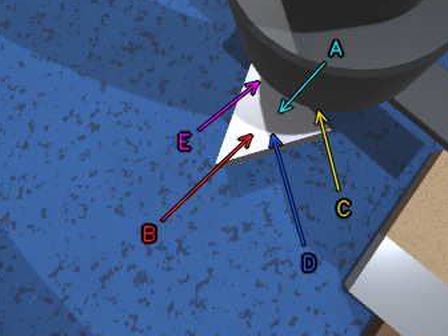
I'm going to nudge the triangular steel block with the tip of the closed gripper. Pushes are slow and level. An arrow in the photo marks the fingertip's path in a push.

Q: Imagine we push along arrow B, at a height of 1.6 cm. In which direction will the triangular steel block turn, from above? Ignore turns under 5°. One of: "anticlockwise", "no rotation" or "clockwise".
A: no rotation
